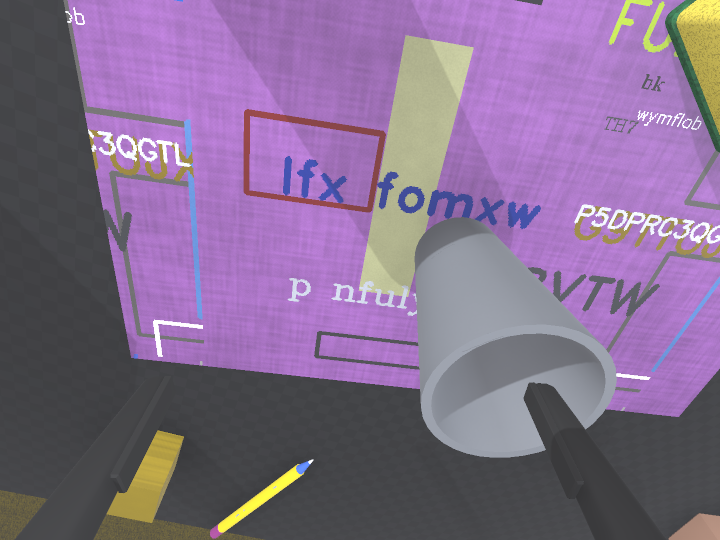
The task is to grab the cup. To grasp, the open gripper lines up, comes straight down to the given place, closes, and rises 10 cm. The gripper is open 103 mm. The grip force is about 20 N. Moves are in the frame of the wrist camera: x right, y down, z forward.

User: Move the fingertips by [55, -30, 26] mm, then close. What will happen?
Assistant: A finger catches its edge, and pushes it aside.

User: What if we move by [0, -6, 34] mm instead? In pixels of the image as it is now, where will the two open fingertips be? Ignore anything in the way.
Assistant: [215, 341] and [488, 346]

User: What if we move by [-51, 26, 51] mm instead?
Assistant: [108, 411] and [355, 415]

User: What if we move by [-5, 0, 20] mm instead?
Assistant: [186, 367] and [487, 372]

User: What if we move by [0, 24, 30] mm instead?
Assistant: [212, 424] and [491, 429]
